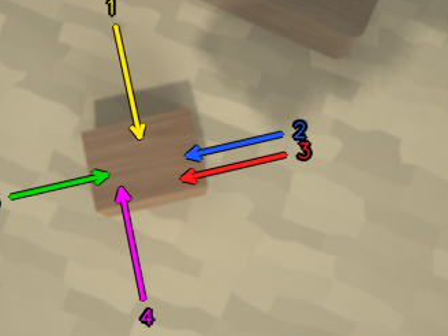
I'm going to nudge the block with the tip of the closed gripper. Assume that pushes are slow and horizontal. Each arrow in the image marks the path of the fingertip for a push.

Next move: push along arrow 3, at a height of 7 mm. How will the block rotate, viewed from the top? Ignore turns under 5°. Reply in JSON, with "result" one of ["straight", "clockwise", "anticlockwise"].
{"result": "clockwise"}

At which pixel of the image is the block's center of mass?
[147, 165]

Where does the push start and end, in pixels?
From [284, 154] to [182, 178]
